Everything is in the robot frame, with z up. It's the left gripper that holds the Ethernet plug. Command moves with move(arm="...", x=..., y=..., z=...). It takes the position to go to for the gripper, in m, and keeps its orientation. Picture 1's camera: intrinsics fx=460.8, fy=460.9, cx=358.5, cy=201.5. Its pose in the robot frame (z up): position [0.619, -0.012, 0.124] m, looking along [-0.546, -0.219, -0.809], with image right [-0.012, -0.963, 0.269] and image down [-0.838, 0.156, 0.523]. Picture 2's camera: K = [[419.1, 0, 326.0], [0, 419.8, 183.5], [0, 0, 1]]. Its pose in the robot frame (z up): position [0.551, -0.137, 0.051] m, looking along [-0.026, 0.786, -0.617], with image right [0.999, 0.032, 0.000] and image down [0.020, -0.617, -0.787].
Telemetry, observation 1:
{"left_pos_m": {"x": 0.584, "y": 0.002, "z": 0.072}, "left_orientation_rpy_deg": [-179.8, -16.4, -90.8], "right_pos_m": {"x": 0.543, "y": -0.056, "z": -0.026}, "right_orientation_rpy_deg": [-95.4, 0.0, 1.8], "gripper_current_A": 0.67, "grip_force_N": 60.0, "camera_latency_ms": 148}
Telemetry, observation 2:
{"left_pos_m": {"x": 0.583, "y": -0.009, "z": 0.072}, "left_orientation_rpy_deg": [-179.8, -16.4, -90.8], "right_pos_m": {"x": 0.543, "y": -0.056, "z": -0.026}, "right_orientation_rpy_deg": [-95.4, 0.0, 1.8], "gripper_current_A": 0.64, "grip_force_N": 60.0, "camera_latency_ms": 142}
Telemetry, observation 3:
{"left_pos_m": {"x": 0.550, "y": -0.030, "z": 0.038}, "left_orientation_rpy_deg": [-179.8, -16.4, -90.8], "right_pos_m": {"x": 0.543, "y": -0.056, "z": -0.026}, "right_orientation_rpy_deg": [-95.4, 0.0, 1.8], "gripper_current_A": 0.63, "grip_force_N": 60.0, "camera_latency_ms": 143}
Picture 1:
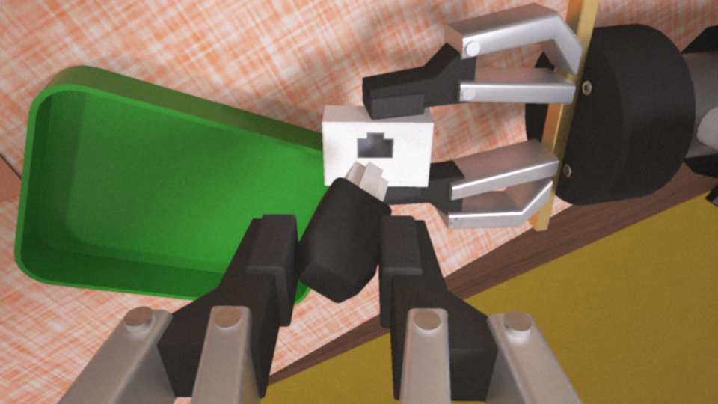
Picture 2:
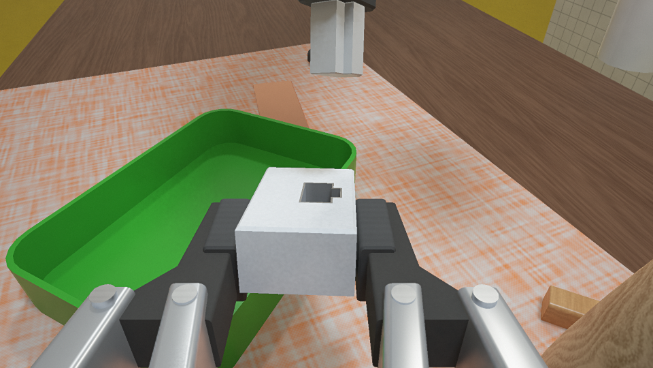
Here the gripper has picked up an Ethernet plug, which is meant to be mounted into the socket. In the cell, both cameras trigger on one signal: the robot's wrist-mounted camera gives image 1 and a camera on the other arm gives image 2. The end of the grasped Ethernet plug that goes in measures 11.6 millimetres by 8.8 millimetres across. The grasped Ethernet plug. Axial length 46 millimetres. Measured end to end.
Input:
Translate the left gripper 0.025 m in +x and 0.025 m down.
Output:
move(arm="left", x=0.575, y=-0.030, z=0.013)
